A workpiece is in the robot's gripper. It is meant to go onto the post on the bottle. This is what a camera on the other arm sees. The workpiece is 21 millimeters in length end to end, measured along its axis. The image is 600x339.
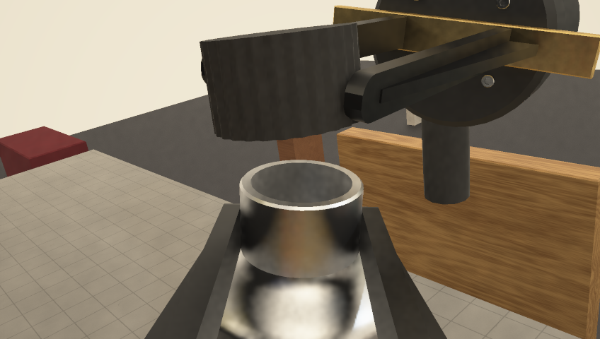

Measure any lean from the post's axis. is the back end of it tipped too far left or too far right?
left

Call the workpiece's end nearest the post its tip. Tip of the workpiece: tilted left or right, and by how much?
Right by 8°

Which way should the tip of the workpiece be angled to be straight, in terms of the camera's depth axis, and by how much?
Away from the camera, 5°

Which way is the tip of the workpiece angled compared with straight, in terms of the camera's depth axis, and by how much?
Toward the camera, 5°

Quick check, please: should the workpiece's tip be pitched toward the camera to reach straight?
No

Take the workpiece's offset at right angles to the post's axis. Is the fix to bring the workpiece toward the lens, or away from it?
Toward the lens, 6 mm.

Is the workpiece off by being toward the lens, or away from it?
Away from the lens, 6 mm.

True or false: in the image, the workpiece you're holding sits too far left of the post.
True

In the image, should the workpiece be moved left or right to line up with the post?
Right
